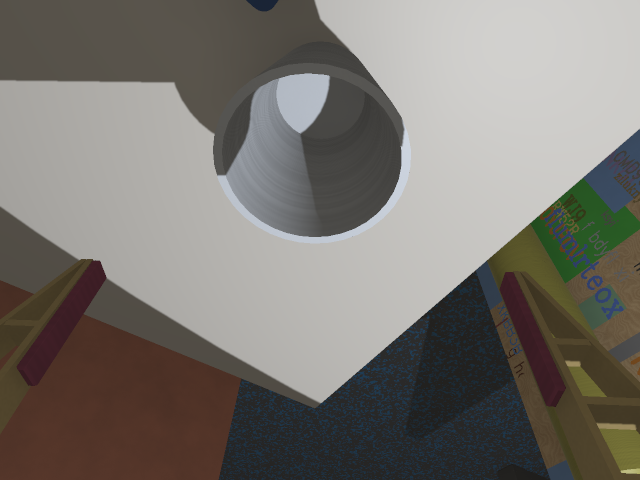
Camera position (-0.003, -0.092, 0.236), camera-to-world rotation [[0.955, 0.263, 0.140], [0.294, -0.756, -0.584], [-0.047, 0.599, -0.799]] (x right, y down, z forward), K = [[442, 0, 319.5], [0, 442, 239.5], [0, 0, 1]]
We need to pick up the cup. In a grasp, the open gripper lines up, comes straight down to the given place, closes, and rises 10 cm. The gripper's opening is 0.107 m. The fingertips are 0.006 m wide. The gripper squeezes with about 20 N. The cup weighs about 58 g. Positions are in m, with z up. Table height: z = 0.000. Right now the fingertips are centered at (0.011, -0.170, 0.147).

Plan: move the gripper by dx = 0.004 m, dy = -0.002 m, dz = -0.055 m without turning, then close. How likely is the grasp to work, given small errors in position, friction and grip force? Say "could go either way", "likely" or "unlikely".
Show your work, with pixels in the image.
Open fingertips: (178, 178) and (465, 184)
Their height above the table: 0.091 m
Way in: clear.
Between the pads: nothing. They close 0.010 m short of it.
Answer: unlikely

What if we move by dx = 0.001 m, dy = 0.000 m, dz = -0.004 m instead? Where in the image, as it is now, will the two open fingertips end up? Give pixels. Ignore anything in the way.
(113, 260) and (500, 271)

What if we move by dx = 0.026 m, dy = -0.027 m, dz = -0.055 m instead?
(226, 243) and (486, 250)
